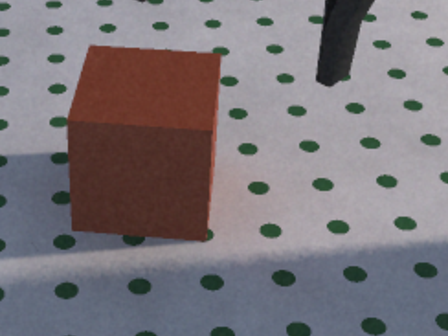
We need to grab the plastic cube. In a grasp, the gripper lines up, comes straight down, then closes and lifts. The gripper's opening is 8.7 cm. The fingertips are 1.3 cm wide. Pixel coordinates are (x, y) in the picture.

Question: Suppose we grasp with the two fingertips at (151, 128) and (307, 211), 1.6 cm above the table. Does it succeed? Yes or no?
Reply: No
